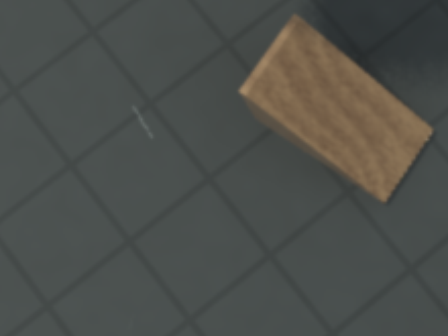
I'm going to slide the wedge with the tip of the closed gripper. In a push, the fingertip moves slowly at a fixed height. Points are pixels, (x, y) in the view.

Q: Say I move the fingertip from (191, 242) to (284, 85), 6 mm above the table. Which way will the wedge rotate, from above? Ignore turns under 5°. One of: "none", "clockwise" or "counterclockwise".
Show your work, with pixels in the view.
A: In the view, it goes mostly up.
The center of mass is at (323, 104). Projected to the push's height, it's at (324, 108).
The push's line passes left of the center of mass.
Pushing up, left of the center of mass, turns it clockwise.
Answer: clockwise
